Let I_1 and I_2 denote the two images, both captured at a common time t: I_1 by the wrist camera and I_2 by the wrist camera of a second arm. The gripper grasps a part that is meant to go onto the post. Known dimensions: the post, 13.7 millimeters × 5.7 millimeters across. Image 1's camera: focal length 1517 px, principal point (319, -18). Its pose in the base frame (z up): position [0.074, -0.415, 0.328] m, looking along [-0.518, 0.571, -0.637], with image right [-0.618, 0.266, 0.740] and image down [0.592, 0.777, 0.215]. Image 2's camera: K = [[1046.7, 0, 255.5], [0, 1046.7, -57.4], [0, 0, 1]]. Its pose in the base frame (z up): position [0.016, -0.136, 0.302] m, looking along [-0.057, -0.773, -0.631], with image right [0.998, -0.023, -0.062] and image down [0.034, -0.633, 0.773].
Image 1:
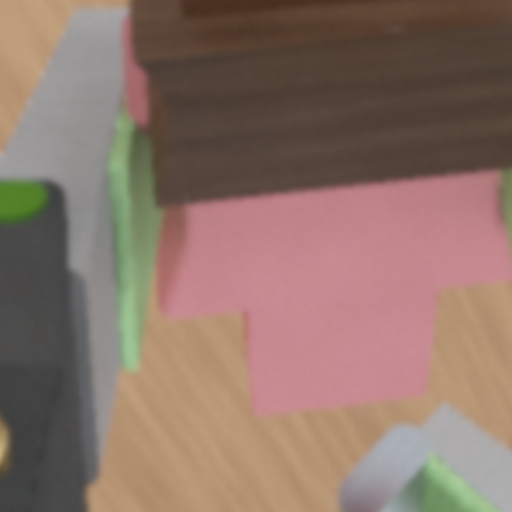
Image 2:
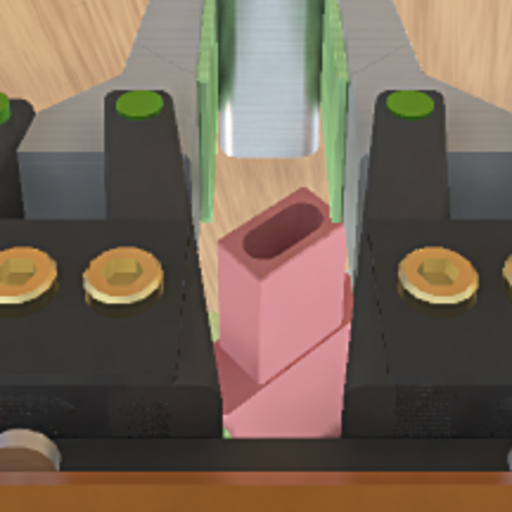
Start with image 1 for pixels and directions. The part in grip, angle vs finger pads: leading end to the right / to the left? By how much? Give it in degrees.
0 deg

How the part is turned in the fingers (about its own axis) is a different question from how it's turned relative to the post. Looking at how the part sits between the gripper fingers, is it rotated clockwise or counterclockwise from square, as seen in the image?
Counterclockwise

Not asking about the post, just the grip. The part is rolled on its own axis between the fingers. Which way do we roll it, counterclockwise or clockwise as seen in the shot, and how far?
Clockwise, 8°

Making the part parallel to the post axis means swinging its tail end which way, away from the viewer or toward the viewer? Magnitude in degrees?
0 deg

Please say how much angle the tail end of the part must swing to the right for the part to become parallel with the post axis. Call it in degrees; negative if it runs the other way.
0

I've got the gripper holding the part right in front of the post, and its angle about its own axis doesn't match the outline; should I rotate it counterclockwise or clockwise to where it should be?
Rotate it 41° counterclockwise.

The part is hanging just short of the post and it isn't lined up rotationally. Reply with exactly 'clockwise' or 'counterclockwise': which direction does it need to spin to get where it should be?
counterclockwise

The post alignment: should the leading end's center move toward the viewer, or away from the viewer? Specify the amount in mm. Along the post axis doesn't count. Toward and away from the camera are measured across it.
toward, 1.9 mm

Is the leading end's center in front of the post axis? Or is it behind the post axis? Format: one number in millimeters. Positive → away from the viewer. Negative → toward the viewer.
1.9

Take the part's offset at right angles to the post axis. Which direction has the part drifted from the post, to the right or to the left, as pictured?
It has drifted to the left.

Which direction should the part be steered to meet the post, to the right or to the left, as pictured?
It should be steered to the right.

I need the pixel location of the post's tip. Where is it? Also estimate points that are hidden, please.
(384, 471)

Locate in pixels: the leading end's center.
(334, 362)

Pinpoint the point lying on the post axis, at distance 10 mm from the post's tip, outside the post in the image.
(387, 435)

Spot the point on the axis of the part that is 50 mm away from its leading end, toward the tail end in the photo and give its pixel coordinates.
(338, 80)

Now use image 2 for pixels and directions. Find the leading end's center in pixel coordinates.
(283, 230)

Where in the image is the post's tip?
(269, 143)

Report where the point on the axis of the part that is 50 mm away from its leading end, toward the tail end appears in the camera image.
(279, 430)

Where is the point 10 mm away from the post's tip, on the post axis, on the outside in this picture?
(268, 196)

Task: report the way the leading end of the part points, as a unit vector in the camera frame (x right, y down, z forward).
[0.00, -0.86, -0.51]

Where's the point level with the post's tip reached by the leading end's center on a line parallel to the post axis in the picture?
(285, 114)

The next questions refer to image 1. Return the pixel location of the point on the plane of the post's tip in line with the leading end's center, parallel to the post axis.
(332, 452)
